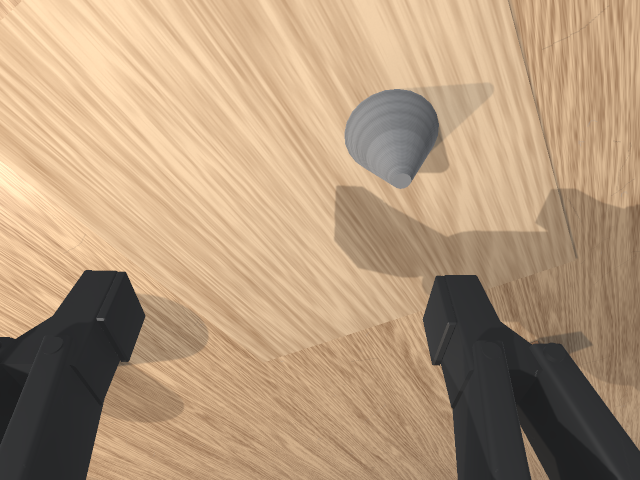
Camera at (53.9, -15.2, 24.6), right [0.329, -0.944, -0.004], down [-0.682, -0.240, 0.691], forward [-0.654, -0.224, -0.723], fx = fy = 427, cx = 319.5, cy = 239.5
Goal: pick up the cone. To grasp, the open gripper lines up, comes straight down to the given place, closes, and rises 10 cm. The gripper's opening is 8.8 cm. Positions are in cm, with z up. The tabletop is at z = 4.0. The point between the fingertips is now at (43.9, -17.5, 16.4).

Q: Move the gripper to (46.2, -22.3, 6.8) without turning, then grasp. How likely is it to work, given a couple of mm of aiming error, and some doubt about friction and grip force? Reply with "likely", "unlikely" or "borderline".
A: unlikely

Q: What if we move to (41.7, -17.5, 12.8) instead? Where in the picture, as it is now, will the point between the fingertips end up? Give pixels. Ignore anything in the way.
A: (273, 257)

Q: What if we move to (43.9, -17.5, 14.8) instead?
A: (286, 258)

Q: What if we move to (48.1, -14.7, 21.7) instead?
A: (141, 376)
